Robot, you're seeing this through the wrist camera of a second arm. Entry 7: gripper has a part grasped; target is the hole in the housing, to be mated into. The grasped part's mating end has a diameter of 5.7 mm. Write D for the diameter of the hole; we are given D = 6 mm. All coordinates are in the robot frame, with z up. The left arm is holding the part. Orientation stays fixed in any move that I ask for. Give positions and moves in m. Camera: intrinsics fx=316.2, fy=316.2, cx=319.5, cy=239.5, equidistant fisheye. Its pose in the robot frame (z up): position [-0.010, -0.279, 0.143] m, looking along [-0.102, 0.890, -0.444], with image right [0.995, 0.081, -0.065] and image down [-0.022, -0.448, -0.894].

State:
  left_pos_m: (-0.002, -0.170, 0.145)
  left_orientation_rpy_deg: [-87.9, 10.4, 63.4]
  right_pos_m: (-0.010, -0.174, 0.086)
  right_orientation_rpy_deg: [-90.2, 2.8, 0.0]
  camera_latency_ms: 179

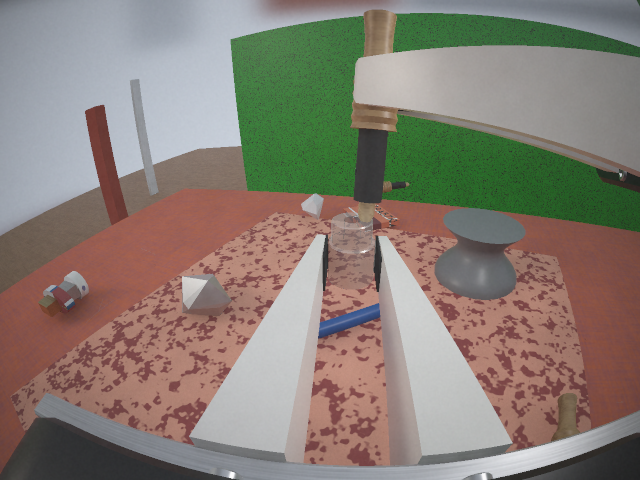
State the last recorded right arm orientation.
[-90.2, 2.8, 0.0]
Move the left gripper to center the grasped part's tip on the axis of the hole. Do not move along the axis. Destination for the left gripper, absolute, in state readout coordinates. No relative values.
(-0.006, -0.168, 0.145)
